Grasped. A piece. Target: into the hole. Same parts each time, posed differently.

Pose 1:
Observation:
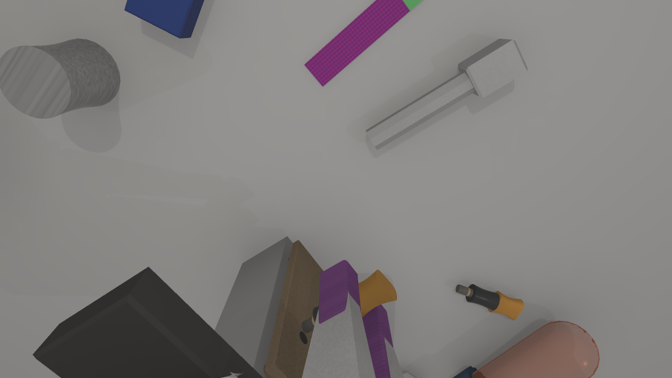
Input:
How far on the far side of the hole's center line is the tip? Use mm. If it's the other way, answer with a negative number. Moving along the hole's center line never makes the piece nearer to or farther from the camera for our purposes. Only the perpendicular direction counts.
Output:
-1.7

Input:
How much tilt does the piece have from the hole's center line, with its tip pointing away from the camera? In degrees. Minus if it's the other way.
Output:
8

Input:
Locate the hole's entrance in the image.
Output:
[303, 337]

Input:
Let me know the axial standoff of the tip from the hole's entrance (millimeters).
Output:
2.8 mm

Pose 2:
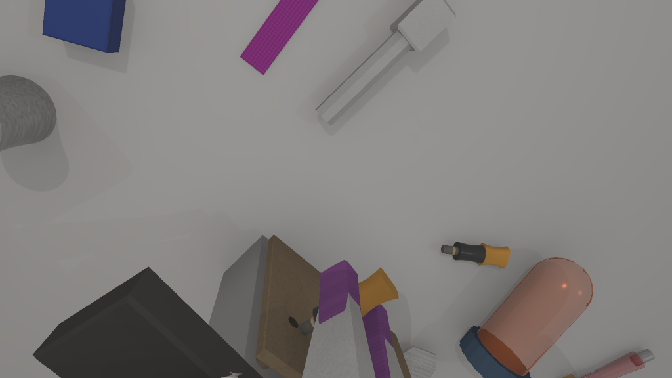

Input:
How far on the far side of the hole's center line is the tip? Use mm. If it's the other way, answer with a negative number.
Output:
0.4

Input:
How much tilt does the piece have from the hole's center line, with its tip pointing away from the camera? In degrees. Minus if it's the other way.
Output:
1

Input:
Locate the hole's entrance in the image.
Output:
[293, 322]

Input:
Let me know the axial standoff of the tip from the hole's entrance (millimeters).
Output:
0.6 mm

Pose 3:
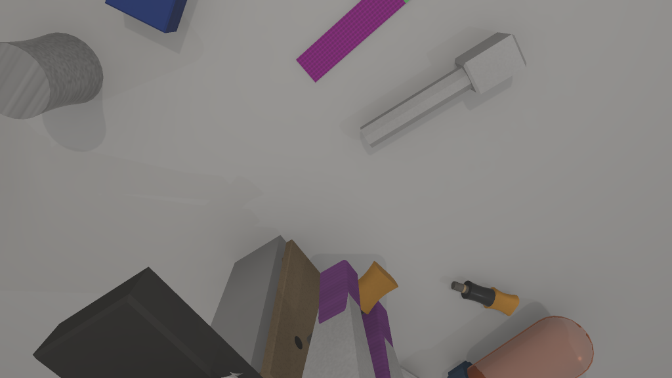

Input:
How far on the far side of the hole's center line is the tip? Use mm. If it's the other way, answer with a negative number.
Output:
-2.5

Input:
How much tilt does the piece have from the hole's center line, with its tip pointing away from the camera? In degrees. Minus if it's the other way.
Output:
-2

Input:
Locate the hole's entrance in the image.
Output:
[298, 342]

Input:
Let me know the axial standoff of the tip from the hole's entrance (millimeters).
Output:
5.2 mm

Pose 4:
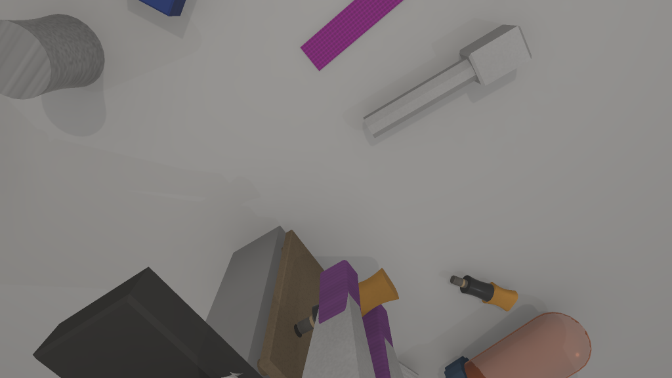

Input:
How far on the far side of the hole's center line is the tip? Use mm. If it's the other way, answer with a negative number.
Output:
-1.2

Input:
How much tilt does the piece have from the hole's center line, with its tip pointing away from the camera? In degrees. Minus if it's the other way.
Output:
-2

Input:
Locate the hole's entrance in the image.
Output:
[298, 330]

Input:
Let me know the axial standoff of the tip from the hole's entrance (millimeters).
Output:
1.7 mm

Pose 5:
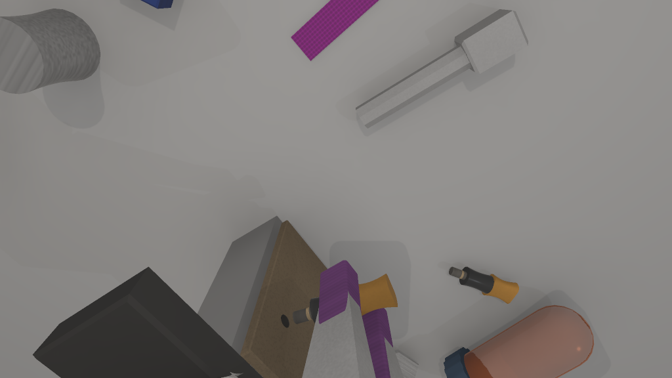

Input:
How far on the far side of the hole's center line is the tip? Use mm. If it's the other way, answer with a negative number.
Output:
-1.3

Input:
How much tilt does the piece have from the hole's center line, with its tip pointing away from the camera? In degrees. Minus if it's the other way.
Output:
-6

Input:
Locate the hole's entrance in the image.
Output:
[285, 321]

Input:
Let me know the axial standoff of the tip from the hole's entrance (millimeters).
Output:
4.6 mm

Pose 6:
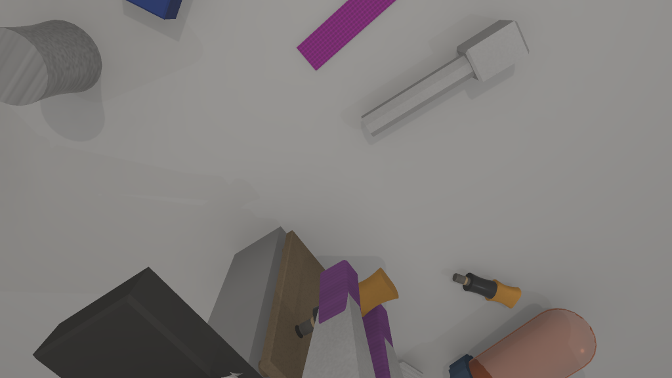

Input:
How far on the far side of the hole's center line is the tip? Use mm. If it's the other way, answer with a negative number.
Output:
0.0

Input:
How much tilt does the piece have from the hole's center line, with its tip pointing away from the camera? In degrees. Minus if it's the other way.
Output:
0

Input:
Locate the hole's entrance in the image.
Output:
[299, 331]

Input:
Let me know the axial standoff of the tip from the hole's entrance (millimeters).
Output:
1.3 mm

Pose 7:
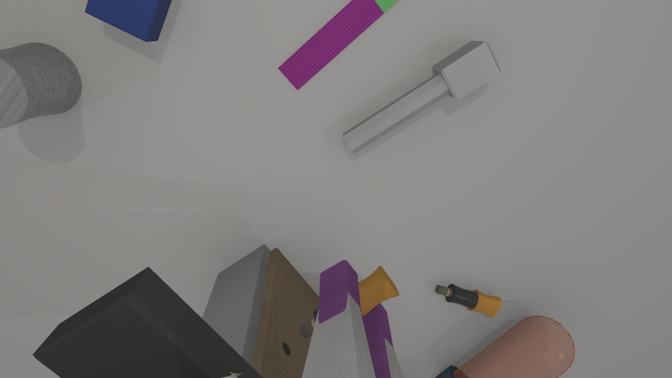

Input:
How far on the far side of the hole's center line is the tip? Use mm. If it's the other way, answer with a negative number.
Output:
-1.4

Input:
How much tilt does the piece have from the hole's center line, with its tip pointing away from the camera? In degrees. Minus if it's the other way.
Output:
0

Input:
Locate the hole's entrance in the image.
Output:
[286, 348]

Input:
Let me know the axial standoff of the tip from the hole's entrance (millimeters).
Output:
8.2 mm

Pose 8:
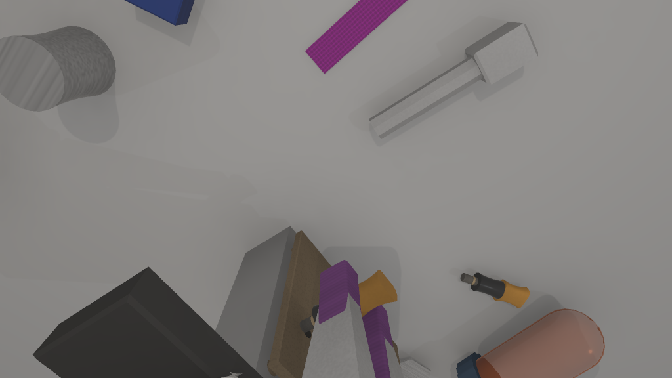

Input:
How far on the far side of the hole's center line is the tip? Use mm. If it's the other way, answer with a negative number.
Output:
-1.8

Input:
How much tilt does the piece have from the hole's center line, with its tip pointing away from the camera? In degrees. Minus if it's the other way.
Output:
4

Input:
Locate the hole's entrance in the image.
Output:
[307, 331]

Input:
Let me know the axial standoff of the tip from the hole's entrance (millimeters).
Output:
0.3 mm
